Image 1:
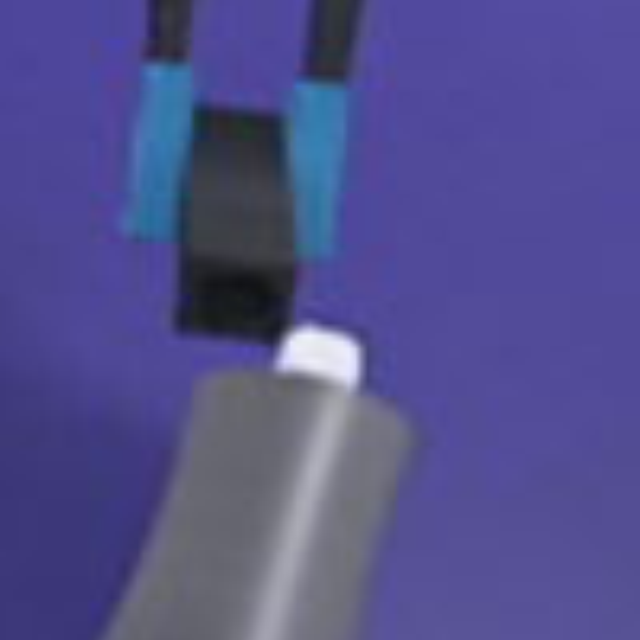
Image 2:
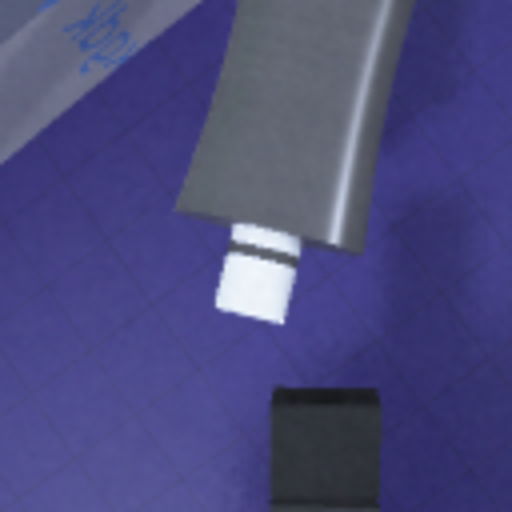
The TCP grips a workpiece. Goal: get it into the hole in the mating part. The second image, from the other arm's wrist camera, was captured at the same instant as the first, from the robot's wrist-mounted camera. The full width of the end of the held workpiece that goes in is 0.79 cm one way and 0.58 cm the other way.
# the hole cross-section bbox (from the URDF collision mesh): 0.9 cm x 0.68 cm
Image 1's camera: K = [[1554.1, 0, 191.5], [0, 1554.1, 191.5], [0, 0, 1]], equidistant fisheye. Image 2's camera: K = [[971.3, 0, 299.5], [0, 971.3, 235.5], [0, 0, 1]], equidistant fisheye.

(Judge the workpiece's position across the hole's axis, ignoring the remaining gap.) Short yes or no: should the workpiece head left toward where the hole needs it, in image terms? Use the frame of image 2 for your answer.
No

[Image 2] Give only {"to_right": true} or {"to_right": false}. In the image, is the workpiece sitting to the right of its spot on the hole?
{"to_right": false}

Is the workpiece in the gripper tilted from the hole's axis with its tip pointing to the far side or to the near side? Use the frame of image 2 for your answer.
near side

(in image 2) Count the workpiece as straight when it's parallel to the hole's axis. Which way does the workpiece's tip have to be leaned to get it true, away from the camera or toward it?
Away

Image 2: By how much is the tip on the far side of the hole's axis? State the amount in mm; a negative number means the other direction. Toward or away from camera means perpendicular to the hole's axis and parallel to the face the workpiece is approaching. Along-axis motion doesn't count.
-0.2

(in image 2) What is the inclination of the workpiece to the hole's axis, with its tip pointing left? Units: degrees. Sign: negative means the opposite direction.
13.3

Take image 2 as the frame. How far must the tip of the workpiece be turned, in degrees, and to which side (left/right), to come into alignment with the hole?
13.3 degrees, right
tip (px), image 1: (322, 353)
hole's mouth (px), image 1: (235, 300)
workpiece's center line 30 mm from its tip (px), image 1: (255, 574)
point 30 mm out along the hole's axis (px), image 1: (240, 473)
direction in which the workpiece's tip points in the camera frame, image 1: [0.25, -0.56, 0.79]
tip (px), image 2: (248, 315)
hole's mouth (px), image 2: (325, 396)
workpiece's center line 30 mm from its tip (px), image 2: (311, 61)
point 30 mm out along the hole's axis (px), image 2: (327, 127)
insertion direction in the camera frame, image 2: [0.00, 1.00, 0.05]
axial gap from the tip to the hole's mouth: 9.3 mm
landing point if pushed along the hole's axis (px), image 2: (249, 396)
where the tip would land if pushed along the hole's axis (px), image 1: (316, 306)
